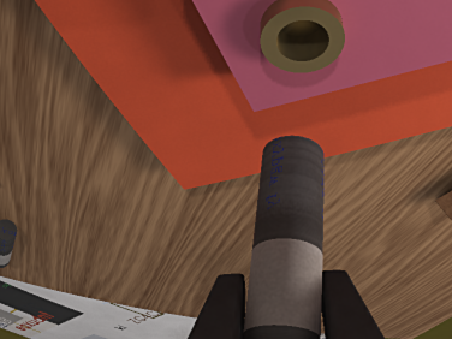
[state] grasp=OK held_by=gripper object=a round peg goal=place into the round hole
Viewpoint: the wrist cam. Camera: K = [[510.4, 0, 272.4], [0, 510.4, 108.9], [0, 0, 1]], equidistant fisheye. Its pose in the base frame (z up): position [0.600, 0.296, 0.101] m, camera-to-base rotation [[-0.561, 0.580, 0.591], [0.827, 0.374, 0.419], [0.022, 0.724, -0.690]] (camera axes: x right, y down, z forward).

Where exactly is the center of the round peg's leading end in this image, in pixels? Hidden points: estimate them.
(293, 155)
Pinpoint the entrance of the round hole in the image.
(302, 41)
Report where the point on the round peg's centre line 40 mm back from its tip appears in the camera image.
(282, 322)
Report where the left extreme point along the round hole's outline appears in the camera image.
(276, 43)
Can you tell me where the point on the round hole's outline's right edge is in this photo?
(329, 39)
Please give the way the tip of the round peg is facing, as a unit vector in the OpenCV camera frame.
[0.07, -0.72, 0.69]
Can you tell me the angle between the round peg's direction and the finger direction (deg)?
28°
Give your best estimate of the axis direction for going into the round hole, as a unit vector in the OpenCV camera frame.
[-0.02, -0.72, 0.69]
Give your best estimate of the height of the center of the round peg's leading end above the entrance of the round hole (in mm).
36.2 mm
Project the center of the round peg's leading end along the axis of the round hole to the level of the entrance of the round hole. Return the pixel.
(286, 53)
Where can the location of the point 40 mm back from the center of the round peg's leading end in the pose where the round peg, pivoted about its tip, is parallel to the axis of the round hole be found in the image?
(302, 322)
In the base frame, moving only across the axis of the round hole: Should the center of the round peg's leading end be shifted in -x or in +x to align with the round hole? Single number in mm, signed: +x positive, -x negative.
-5.9
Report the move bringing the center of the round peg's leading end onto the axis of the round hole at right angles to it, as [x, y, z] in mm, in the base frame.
[-5.9, 1.2, 0.0]
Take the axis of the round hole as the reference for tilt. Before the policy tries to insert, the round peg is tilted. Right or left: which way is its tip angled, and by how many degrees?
Right, 5 degrees
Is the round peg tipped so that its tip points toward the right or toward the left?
Its tip points toward the right.
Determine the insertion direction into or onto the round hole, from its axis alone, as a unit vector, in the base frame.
[0.00, 0.00, -1.00]
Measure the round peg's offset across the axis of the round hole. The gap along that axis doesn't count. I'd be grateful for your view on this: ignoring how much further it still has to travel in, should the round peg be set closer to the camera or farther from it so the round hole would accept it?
closer
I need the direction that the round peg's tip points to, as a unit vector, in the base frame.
[-0.05, 0.08, -1.00]
